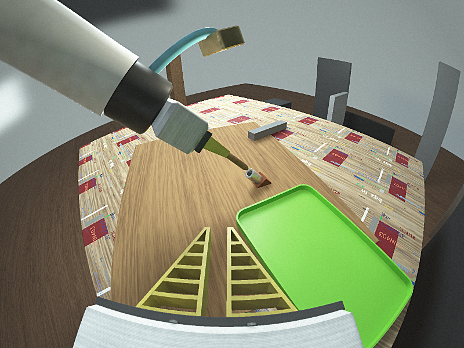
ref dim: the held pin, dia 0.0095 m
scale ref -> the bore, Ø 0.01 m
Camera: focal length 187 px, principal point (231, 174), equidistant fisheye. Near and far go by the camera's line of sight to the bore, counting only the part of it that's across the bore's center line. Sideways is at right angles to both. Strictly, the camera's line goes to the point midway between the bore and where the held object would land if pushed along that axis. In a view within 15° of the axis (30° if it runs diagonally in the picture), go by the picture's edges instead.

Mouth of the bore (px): (249, 173)
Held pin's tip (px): (247, 168)
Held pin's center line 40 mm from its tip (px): (228, 155)
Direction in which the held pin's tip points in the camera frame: [0.72, 0.47, 0.51]
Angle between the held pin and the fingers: 8°
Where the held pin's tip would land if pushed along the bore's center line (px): (251, 171)
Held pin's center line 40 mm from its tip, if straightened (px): (230, 156)

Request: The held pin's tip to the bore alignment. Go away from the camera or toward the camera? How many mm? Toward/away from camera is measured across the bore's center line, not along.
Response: Can't tell exactly from this view: probably between 6.0 mm toward and 4.0 mm away. I'd look again from closer, or from another side.

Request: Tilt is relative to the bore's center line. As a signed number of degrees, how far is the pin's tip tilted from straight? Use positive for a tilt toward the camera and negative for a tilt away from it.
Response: +8°

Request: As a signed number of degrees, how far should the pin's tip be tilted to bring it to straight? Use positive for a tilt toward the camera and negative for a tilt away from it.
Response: -8°
